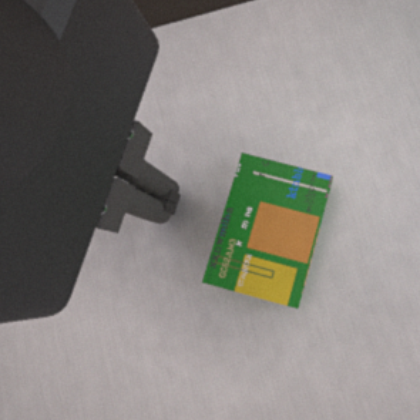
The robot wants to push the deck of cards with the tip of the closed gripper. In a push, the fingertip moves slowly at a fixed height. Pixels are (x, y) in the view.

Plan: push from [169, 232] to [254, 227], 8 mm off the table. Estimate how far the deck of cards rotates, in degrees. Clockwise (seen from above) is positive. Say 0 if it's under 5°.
0
